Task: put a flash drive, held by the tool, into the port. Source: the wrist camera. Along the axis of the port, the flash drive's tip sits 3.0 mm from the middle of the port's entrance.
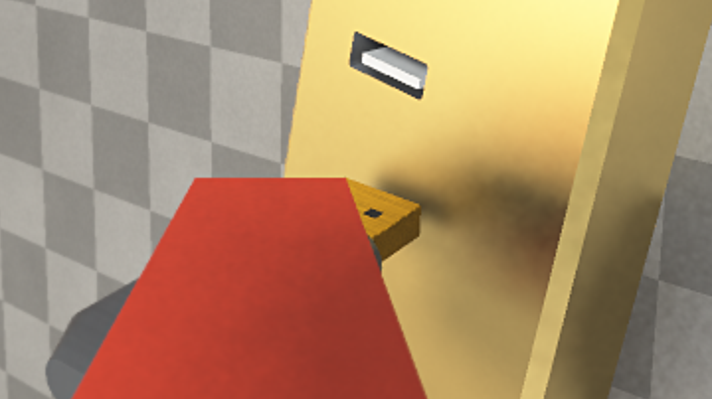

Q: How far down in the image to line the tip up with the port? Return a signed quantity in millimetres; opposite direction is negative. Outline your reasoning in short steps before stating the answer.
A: Tip at (381, 205), port at (387, 65)
Gap along the axis ≈ 3.0 mm
Pushed straight in, it lands at (396, 200)
Its miss has a component of 131.3 px down in the image
Scale that way ≈ 7.9 px/mm
Offset = 131.3 / 7.9 = 16.6 mm
Answer: -16.6

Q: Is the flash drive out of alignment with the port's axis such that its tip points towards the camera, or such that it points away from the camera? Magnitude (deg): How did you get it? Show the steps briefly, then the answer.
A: Tip at (381, 205)
10 mm back along its center line: (333, 236)
If it were straight, that would be at (328, 226)
The difference has a component of 1.7 px towards the camera
At about 5.75 px/mm, that's 1.7 / 5.75 = 0.3 mm
Its back end leans asin(0.3 / 10) = 2° that way, so its tip points away from the camera
Answer: Away, 2 degrees

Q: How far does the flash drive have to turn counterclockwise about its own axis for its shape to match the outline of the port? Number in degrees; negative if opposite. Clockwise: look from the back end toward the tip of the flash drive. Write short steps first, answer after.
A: Across its tip, its midline runs from (381, 221) to (382, 189)
Matched to the port, that would run from (379, 220) to (383, 190)
So it's rolled about 5° counterclockwise
Answer: -5

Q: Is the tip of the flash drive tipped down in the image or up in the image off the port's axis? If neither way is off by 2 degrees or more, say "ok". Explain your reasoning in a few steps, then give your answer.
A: Tip at (381, 205)
10 mm back along its center line: (333, 236)
If it were straight, that would be at (328, 226)
The difference has a component of 11.5 px down in the image
At about 8.36 px/mm, that's 11.5 / 8.36 = 1.4 mm
Its back end leans asin(1.4 / 10) = 8° that way, so its tip points up in the image
Answer: Up

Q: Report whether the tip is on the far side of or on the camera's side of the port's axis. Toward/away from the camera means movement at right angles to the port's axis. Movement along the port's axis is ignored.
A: Far side

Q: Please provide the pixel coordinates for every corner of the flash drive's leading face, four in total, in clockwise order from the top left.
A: (344, 175), (422, 204), (420, 236), (343, 206)

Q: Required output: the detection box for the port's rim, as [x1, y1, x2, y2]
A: [348, 30, 428, 101]

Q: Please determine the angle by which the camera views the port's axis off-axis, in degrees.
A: 42 degrees

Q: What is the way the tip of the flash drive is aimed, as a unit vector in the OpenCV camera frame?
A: [0.62, -0.28, 0.73]
